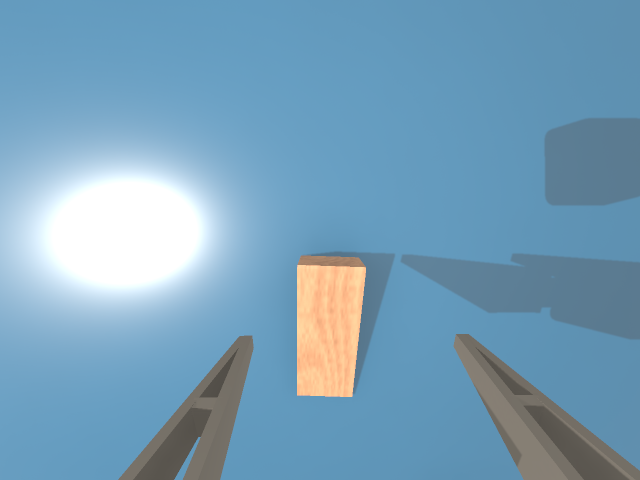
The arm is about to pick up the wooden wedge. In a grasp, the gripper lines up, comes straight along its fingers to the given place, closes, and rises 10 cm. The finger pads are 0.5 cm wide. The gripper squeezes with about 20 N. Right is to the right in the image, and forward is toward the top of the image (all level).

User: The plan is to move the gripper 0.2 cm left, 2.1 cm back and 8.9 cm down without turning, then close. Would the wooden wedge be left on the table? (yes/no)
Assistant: no

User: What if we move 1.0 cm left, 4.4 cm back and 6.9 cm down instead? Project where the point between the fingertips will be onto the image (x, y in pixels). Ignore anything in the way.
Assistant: (321, 359)

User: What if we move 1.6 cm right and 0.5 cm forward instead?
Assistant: (406, 326)

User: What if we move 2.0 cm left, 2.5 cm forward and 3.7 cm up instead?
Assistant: (263, 300)

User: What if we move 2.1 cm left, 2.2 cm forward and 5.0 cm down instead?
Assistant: (297, 247)
